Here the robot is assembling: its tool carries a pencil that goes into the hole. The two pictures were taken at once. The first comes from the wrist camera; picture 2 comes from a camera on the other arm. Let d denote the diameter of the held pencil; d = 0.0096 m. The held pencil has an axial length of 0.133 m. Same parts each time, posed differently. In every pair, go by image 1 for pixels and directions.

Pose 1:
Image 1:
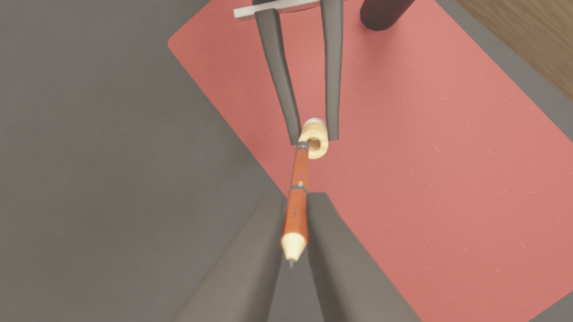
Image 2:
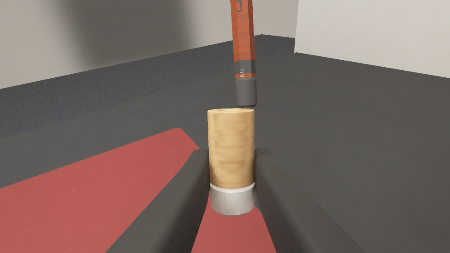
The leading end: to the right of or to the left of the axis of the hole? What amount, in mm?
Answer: left, 7.4 mm

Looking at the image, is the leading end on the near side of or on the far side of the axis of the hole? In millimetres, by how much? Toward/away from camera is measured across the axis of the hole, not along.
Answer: far side, 2.1 mm
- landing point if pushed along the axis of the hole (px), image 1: (302, 146)
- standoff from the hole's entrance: 1.4 mm

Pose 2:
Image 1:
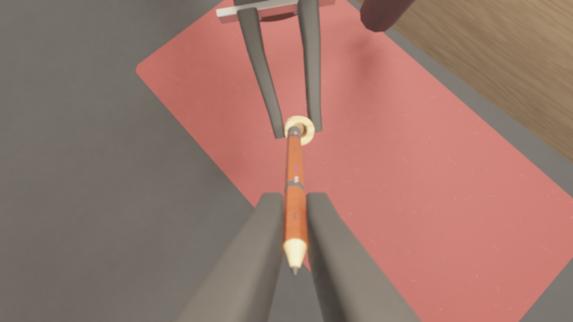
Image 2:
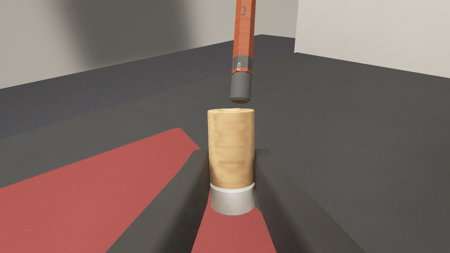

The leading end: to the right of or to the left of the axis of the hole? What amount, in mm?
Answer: left, 4.4 mm

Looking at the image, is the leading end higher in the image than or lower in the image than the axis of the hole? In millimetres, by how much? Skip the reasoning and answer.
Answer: lower, 0.1 mm
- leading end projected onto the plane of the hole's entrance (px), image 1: (293, 131)
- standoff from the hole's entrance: 3.8 mm
